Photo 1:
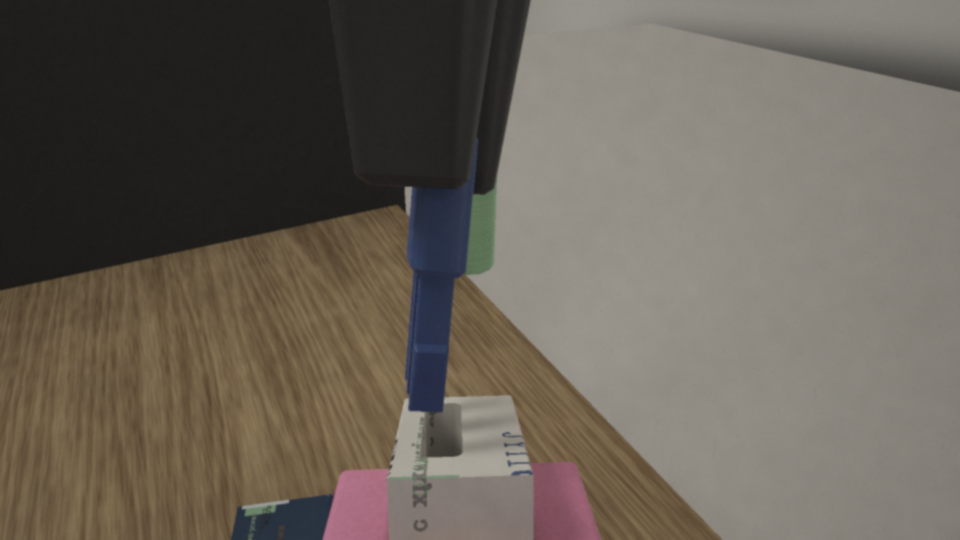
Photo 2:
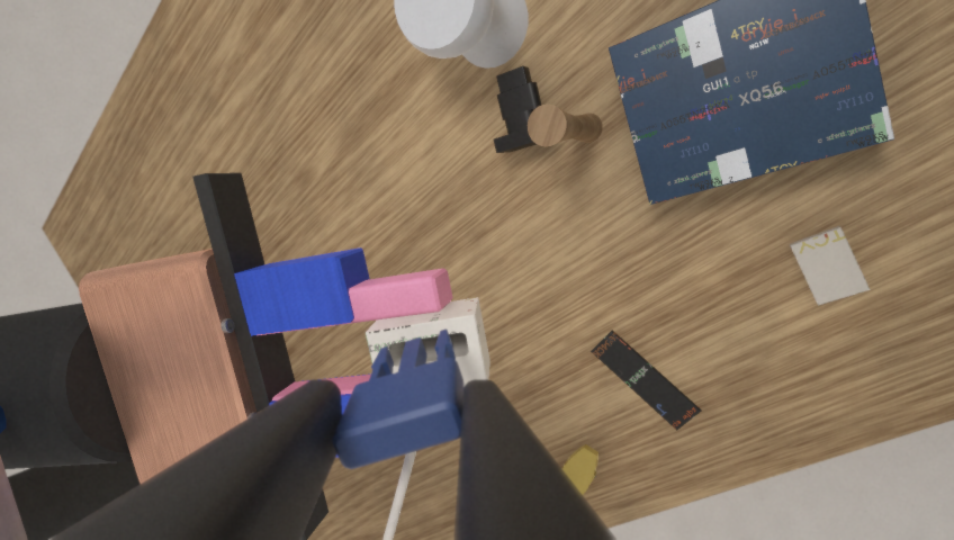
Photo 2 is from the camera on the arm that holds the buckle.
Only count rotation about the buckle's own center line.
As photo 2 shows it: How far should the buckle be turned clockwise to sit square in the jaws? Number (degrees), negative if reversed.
17
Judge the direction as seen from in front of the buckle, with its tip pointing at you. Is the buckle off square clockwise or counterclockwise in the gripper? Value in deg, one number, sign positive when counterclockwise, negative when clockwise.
-17
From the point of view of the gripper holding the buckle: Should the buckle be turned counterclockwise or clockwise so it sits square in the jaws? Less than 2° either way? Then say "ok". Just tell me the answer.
Clockwise
